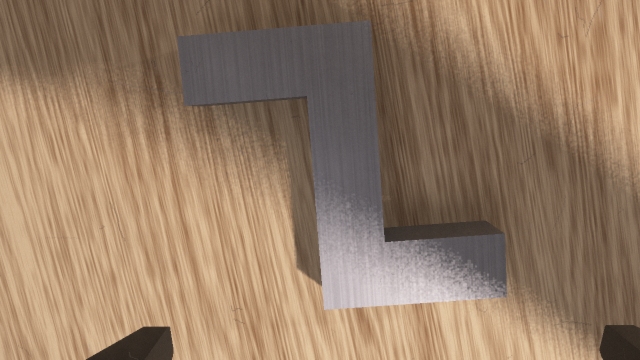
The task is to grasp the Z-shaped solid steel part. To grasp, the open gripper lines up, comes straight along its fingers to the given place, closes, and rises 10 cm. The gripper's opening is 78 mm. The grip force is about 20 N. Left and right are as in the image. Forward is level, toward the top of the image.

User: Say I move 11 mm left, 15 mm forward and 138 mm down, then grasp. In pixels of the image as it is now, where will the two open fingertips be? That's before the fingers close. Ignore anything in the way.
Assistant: (239, 172) and (415, 171)

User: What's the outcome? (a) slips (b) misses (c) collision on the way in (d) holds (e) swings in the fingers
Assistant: d
